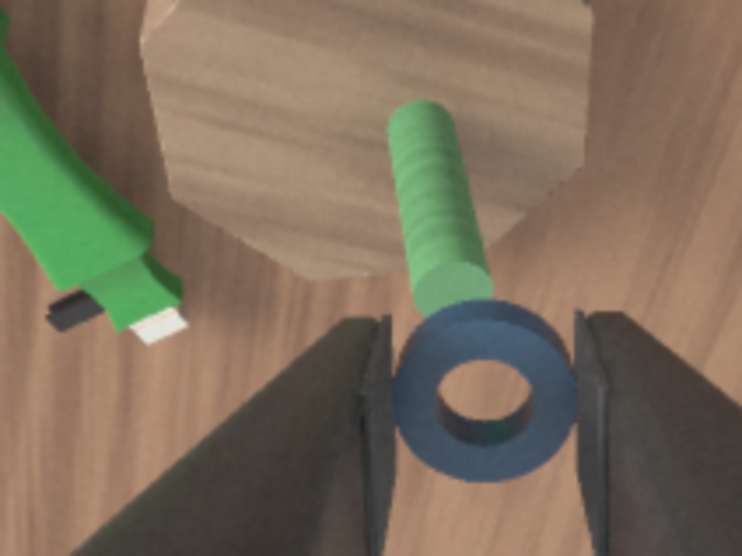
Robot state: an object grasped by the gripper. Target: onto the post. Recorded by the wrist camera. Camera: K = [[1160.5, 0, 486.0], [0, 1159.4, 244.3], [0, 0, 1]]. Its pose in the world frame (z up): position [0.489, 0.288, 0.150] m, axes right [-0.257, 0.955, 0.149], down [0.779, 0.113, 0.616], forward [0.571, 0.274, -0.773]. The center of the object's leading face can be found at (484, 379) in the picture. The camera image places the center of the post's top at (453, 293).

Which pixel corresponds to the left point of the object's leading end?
(397, 392)
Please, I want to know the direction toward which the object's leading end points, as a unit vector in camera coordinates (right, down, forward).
[0.01, -0.37, 0.93]
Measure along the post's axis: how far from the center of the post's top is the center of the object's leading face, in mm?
13.5 mm
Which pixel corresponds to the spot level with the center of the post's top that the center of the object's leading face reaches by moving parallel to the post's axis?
(466, 293)
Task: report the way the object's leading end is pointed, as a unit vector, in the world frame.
[0.24, 0.22, -0.95]
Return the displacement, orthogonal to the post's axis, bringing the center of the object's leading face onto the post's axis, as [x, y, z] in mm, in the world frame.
[0.2, -1.5, 0.0]
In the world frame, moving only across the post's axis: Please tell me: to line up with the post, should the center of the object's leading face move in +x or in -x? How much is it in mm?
+x, 0.2 mm
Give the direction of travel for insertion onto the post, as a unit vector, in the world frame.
[0.00, 0.00, -1.00]
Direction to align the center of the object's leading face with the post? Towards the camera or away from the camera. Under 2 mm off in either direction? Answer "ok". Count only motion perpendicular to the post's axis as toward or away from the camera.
ok
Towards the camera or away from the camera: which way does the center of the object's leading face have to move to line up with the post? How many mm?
towards, 0.4 mm
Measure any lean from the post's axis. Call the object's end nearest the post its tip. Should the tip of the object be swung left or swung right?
It should be swung left.
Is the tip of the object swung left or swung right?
It's swung right.
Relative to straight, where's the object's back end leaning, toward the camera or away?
It's leaning toward the camera.
